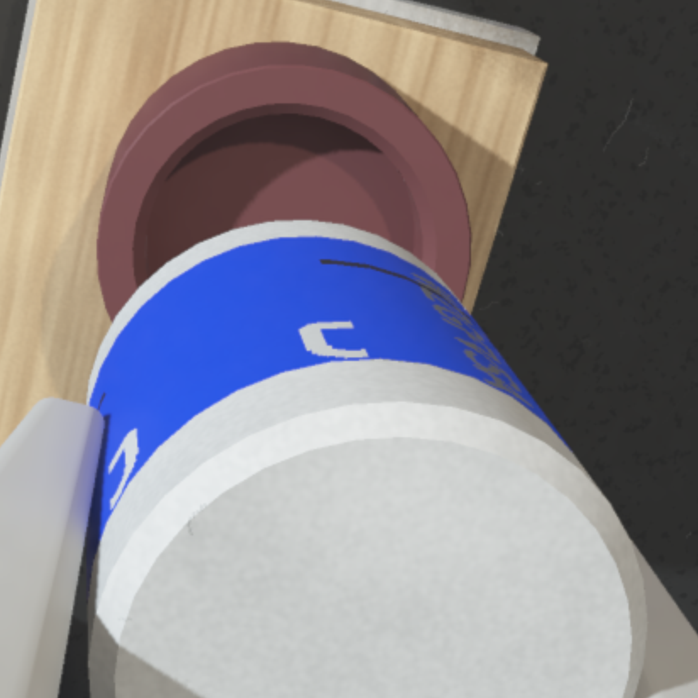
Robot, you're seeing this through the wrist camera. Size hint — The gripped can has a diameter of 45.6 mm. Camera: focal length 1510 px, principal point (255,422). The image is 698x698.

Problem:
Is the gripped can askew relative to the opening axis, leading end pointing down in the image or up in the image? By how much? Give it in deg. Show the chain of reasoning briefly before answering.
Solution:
Leading end at (287,411)
50 mm back along its center line: (364,641)
If it were straight, that would be at (328,625)
The difference has a component of 17.1 px down in the image
At about 10.72 px/mm, that's 17.1 / 10.72 = 1.6 mm
Its rear end leans asin(1.6 / 50) = 2° that way, so its leading end points up in the image
Answer: up, 2°

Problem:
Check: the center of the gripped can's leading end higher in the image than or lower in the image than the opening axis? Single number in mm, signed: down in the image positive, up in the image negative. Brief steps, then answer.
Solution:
Leading end at (287,411), opening at (285,256)
Gap along the axis ≈ 87.3 mm
Pushed straight in, it lands at (252,227)
Its miss has a component of 29.7 px up in the image
Scale that way ≈ 5.83 px/mm
Offset = 29.7 / 5.83 = 5.1 mm
Answer: -5.1

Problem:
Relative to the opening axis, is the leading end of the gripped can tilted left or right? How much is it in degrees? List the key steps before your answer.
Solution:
Leading end at (287,411)
50 mm back along its center line: (364,641)
If it were straight, that would be at (328,625)
The difference has a component of 37.3 px right
At about 12.09 px/mm, that's 37.3 / 12.09 = 3.1 mm
Its rear end leans asin(3.1 / 50) = 4° that way, so its leading end points left
Answer: left, 4°

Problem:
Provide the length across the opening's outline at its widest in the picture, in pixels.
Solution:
280 px

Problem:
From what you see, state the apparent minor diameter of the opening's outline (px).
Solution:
270 px

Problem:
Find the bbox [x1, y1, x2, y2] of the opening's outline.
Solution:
[145, 116, 423, 387]

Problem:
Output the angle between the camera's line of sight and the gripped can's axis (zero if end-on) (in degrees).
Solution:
24°

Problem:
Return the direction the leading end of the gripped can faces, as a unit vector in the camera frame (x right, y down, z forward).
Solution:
[-0.11, -0.39, 0.92]

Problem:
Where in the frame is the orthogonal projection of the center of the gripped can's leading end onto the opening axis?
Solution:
(334,452)
